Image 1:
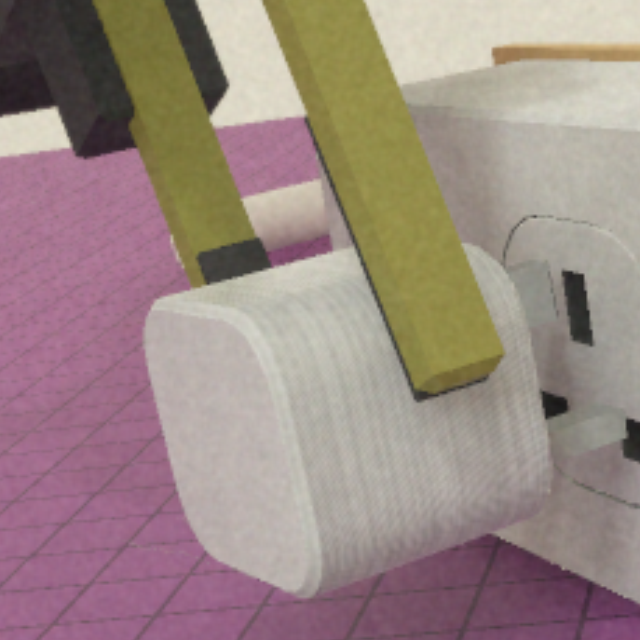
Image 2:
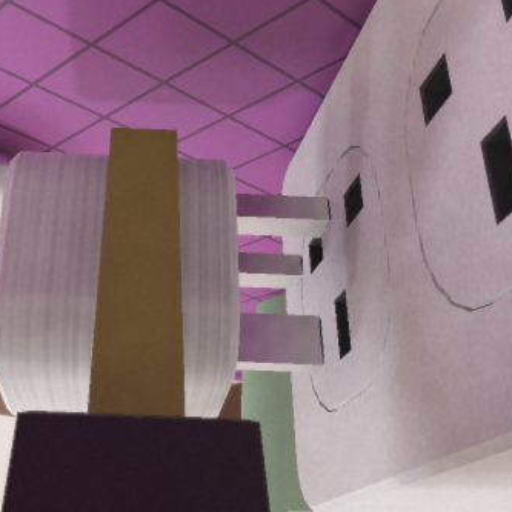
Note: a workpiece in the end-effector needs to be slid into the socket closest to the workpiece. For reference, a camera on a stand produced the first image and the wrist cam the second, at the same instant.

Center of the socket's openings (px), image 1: (585, 361)
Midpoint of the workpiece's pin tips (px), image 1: (556, 342)
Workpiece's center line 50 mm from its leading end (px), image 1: (222, 447)
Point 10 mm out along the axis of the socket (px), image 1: (522, 379)
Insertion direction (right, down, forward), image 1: [0.86, -0.28, 0.42]
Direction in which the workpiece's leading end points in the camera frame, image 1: [0.83, -0.30, 0.48]
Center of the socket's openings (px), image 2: (338, 280)
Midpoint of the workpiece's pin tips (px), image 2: (317, 299)
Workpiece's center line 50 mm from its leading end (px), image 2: (13, 287)
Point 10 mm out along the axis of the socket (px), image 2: (279, 277)
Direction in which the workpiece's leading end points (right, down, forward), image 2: [1.00, 0.04, 0.00]
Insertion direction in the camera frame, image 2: [1.00, 0.06, 0.06]
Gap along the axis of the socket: 4 mm
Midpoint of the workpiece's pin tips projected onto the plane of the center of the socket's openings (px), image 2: (340, 300)
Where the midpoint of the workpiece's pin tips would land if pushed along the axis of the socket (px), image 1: (581, 336)

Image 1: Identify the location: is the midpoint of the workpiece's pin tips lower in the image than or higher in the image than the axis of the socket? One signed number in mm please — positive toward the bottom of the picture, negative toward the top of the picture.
-3

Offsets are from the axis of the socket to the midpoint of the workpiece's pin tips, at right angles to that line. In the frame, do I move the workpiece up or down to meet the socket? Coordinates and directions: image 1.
down

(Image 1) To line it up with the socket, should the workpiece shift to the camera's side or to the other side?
the other side

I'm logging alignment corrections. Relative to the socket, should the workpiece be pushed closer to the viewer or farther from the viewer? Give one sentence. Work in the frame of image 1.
It should be pushed farther from the viewer.

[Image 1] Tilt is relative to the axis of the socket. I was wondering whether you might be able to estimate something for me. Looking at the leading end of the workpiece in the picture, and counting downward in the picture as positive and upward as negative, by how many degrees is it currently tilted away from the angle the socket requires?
-2°

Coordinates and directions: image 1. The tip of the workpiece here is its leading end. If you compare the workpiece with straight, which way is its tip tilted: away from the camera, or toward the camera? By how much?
Away from the camera, 3 degrees

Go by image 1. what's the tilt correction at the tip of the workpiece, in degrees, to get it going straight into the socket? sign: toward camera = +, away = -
+3°

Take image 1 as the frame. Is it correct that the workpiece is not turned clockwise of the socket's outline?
Yes

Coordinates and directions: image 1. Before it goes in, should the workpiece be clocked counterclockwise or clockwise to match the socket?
clockwise

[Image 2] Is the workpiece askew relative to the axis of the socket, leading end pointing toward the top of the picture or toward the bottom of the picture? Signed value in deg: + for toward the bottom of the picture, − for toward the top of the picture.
-1

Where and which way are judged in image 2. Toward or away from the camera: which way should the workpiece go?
Away from the camera

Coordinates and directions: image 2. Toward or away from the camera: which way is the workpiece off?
Toward the camera
